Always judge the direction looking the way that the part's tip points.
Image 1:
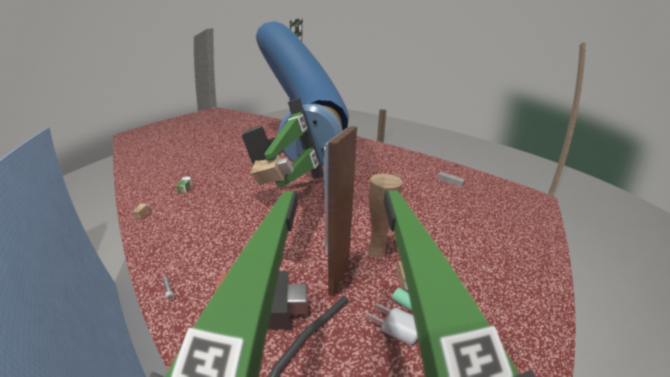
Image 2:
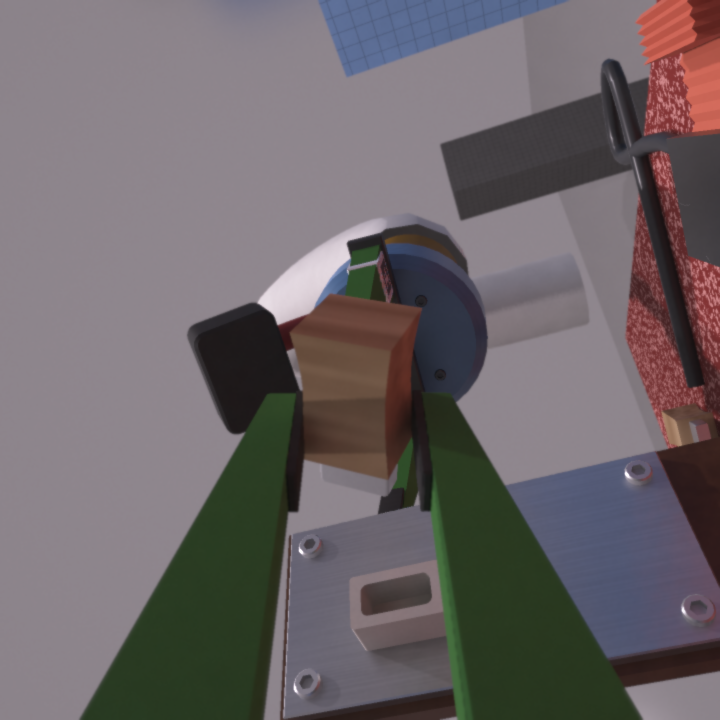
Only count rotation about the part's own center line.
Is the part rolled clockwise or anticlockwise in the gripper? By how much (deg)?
Clockwise, 21.5°
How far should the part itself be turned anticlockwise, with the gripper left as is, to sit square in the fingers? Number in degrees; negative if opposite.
+21.5
